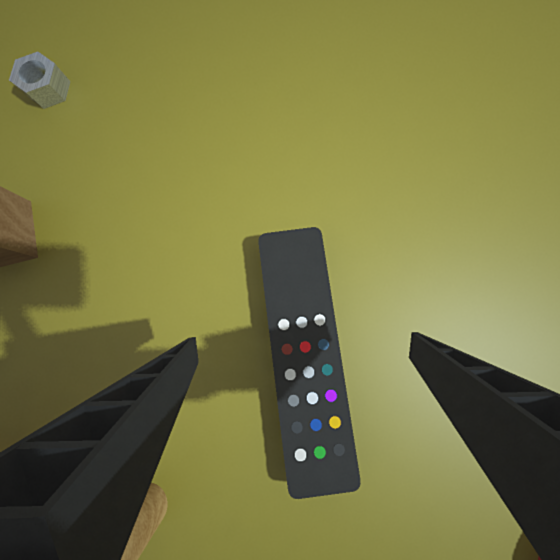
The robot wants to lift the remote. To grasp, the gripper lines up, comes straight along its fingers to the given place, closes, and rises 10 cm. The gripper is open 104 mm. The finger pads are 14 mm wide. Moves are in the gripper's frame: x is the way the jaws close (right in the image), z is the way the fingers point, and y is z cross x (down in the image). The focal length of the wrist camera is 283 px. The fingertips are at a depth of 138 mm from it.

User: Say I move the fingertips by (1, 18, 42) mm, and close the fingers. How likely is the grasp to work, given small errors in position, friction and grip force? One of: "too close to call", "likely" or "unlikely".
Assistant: too close to call
